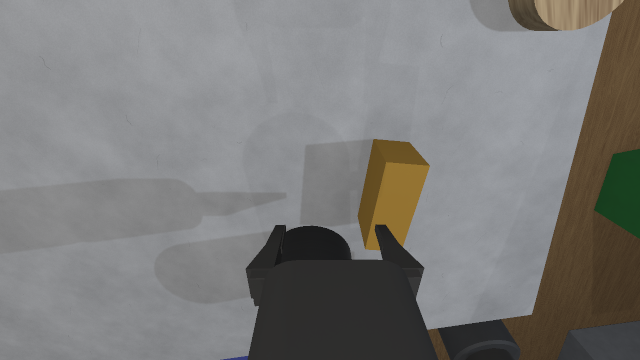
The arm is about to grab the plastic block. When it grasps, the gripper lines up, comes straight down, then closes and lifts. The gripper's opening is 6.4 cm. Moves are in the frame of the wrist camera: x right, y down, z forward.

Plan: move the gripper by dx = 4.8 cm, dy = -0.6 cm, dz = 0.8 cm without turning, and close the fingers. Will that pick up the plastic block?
No.
